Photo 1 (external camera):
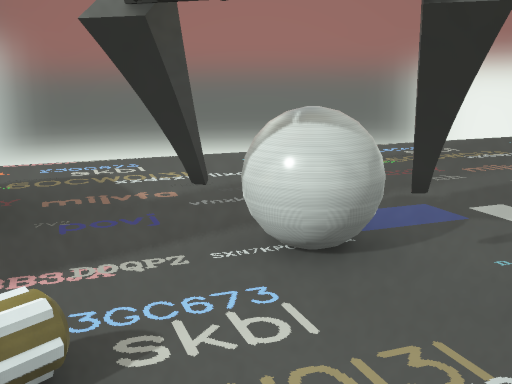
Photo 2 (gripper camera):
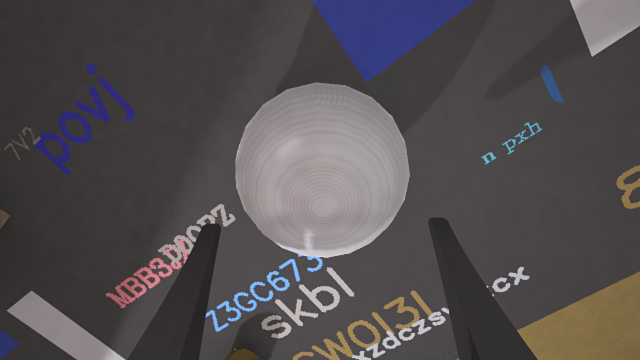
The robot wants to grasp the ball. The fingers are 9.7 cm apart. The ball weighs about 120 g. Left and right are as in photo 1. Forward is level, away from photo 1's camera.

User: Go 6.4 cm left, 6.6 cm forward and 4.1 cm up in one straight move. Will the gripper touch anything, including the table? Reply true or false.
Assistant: true
